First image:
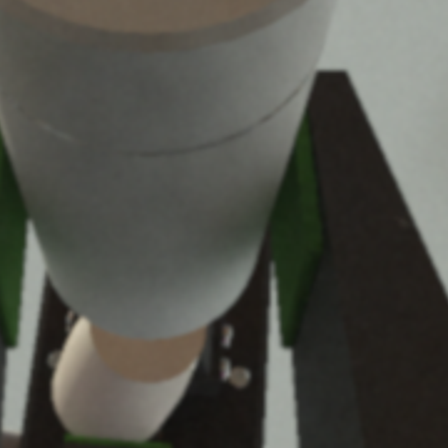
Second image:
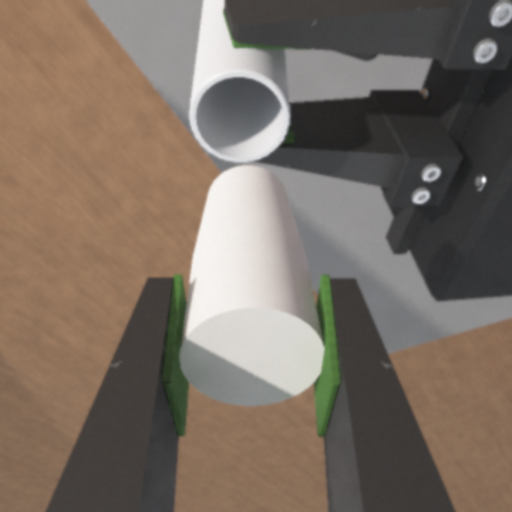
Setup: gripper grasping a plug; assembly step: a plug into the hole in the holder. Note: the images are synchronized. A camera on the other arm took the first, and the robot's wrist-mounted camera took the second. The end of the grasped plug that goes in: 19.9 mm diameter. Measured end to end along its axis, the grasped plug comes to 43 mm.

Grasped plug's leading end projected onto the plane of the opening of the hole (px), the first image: (147, 252)
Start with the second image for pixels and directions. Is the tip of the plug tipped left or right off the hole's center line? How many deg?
1° left
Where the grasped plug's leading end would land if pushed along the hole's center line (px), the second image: (248, 120)
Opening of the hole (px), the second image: (239, 120)
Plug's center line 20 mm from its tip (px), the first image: (129, 358)
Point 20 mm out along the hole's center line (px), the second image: (238, 173)
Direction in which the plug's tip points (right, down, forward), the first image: [0.15, -0.41, -0.90]
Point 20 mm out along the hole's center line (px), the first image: (149, 289)
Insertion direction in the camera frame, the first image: [0.00, -0.41, -0.91]
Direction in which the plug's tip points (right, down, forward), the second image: [-0.03, -0.72, 0.70]
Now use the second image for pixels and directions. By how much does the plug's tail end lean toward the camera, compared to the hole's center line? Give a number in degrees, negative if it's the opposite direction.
+9
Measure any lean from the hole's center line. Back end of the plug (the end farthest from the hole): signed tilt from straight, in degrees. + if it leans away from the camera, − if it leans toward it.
-9°
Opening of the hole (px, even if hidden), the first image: (149, 234)
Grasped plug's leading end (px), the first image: (148, 324)
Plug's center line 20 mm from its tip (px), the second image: (249, 263)
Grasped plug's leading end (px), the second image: (247, 202)
